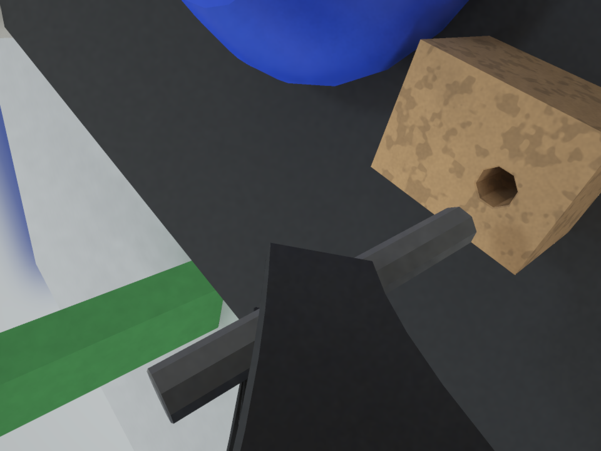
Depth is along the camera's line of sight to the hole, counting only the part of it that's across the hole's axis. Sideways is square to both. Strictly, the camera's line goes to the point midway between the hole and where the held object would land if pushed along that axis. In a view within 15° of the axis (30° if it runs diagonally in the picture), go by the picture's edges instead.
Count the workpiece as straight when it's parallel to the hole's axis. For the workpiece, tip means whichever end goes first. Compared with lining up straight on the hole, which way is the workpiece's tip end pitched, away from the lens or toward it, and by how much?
Toward the lens, 11.5°
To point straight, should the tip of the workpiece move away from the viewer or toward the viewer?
away
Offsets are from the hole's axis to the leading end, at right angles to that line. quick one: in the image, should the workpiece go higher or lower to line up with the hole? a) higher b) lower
a
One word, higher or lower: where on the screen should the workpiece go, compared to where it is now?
higher
